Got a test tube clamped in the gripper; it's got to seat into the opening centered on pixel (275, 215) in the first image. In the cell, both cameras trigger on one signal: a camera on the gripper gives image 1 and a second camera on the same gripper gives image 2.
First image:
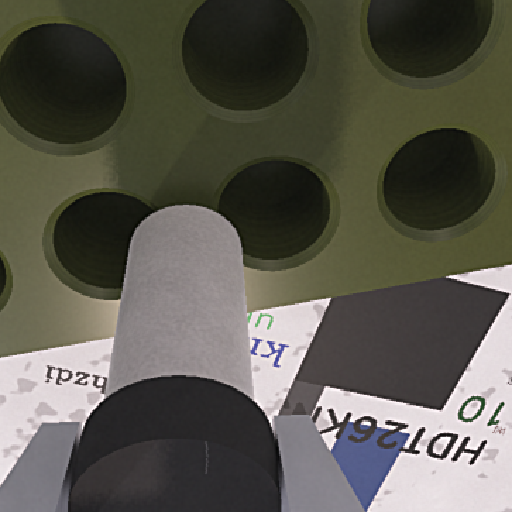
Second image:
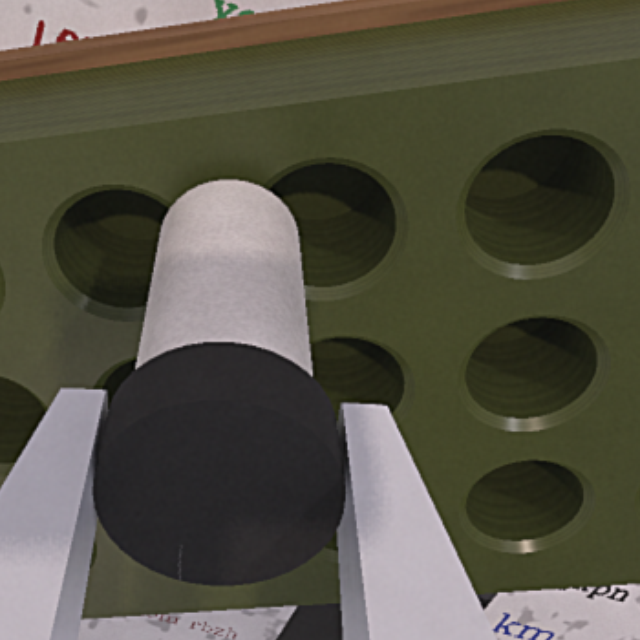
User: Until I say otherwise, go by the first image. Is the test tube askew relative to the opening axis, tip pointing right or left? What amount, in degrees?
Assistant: 0.9 degrees right
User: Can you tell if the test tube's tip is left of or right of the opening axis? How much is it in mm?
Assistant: 21.2 mm left
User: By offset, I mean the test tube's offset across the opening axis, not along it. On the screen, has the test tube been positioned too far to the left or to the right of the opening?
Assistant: It has been positioned too far to the left.
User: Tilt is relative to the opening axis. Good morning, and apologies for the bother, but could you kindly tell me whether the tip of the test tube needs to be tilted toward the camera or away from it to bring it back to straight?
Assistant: Away
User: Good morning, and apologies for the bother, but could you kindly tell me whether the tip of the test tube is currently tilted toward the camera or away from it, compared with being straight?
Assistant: Toward
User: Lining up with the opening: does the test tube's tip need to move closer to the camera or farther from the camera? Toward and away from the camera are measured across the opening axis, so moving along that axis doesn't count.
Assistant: Closer
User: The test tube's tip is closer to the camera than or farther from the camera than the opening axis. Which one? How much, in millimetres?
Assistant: 4.8 mm farther
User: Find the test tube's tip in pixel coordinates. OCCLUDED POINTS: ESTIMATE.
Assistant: (186,250)
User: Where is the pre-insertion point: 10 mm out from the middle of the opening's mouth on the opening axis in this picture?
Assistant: (279,238)
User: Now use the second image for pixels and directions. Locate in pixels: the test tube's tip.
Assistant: (229,241)
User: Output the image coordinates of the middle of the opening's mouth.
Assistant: (121,256)
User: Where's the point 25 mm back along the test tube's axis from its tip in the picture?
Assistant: (226,314)
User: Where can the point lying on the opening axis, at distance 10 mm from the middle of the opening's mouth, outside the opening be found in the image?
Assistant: (113,284)
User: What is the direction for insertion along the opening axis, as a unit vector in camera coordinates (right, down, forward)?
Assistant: [0.04, -0.57, 0.82]
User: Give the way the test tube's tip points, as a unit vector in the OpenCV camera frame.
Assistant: [0.03, -0.53, 0.84]
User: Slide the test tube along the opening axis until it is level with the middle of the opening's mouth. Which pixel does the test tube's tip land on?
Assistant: (229,231)
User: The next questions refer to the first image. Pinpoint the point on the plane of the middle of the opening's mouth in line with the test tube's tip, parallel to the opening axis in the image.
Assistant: (186,242)
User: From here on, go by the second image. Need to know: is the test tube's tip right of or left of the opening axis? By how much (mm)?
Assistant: 19.6 mm right
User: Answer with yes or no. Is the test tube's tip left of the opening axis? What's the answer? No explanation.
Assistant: No
